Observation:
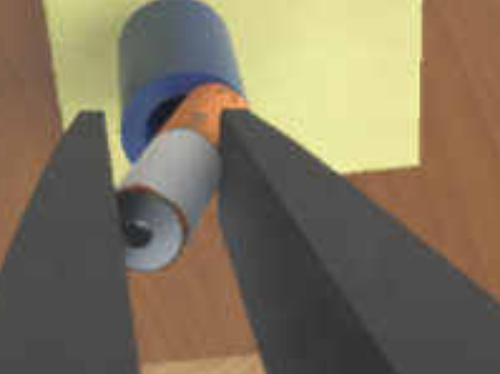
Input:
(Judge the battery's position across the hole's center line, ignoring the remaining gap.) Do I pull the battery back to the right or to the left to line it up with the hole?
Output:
left

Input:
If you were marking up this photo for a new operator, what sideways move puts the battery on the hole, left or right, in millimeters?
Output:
Left, 4.8 mm

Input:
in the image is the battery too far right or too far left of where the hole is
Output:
too far right

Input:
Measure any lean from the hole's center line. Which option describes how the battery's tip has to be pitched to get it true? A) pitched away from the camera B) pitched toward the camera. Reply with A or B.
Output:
B

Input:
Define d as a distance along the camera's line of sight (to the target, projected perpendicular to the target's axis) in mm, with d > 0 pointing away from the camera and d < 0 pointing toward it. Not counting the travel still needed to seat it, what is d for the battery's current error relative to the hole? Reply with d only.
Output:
-2.7

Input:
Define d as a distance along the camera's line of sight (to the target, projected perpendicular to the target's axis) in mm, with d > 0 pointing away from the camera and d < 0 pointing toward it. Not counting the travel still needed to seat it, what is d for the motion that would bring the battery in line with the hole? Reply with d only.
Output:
2.7

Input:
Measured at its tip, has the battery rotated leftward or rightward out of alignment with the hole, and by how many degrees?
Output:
Rightward, 14.8°

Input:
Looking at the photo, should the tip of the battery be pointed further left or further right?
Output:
It should be pointed further left.

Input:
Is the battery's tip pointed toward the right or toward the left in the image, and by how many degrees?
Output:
Toward the right, 14.8°
